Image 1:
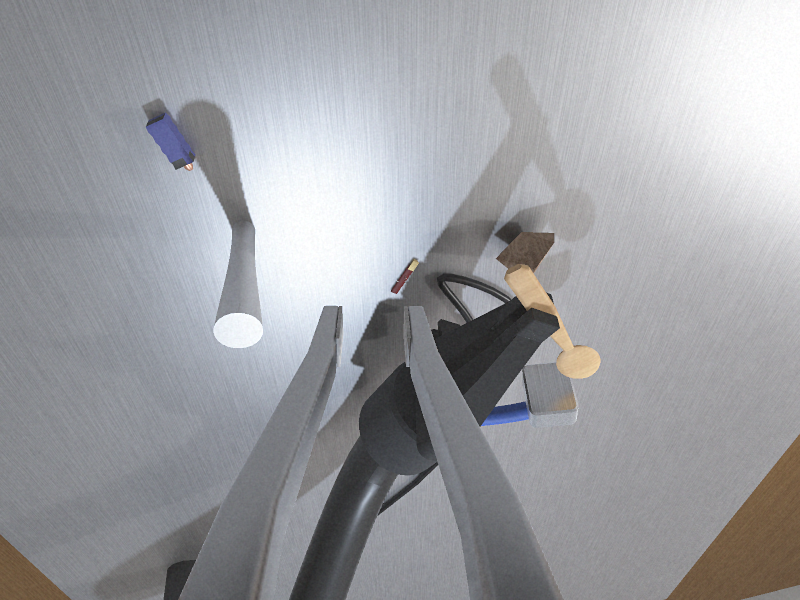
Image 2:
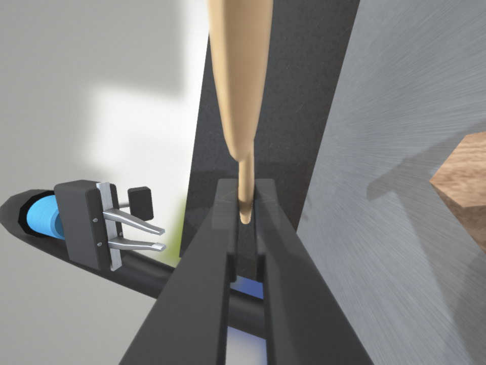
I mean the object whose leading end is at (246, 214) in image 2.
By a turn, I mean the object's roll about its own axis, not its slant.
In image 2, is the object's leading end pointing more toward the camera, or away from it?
away
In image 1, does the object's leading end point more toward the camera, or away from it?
toward
